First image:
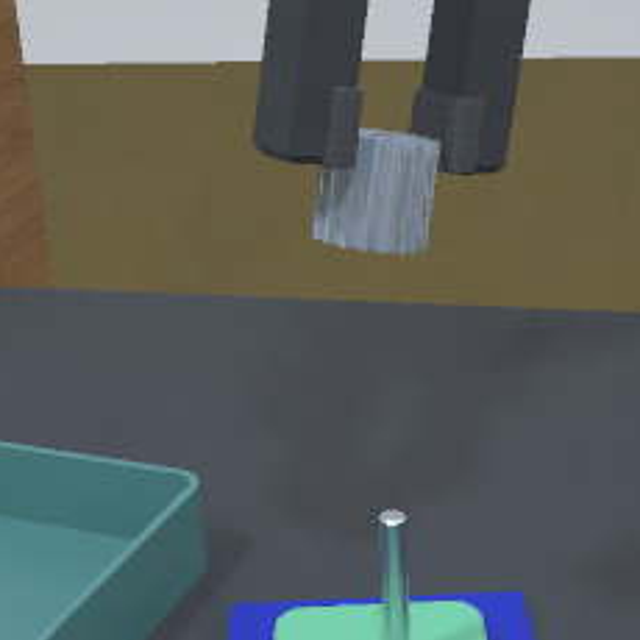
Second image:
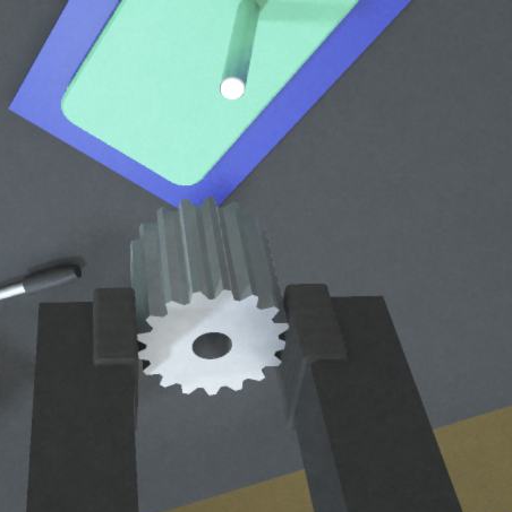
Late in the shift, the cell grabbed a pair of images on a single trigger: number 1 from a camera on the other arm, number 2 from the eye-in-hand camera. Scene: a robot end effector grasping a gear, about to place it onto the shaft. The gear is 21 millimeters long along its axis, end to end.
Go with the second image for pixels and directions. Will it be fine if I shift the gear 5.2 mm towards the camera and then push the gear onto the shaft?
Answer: Not yet. That move goes the wrong way. Tilt the gear's rear end 12.9 degrees left and 3.1 degrees away from the camera, pivoting on its leading end. Shift the gear 5.2 mm away from the camera. Then push it straight on.
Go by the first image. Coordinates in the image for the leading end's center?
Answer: [368, 241]
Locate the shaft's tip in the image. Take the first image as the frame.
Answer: [392, 516]
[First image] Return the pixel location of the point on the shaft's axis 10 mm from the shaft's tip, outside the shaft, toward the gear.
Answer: [390, 473]
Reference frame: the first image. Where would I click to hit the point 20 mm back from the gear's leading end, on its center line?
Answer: [381, 142]
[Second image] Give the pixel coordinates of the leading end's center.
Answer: [198, 251]
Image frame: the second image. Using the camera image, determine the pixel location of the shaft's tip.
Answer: [232, 89]
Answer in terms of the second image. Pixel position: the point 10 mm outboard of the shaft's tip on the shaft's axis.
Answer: [227, 114]
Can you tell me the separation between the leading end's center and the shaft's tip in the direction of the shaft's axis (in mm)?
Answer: 59.7 mm
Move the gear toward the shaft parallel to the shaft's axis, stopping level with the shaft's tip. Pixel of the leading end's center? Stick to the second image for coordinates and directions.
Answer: [236, 68]
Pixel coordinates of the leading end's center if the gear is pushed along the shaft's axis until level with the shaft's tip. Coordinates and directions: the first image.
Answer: [380, 505]
